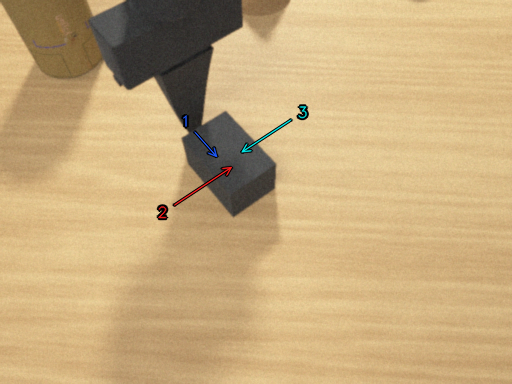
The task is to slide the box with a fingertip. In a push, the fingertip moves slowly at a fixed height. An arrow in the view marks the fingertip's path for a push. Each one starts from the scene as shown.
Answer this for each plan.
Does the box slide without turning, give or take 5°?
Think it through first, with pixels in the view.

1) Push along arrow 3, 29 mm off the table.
Center of mass: [229, 163]
Path: [290, 119] to [242, 151]
Looking along the push, its line passes 1 mm left of the center of mass.
That leaves almost no lever to turn it.
Answer: Yes.

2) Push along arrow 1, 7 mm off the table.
Center of mass: [229, 163]
Path: [194, 132] to [216, 156]
The line of the push goes through the center of mass.
That leaves almost no lever to turn it.
Answer: Yes.
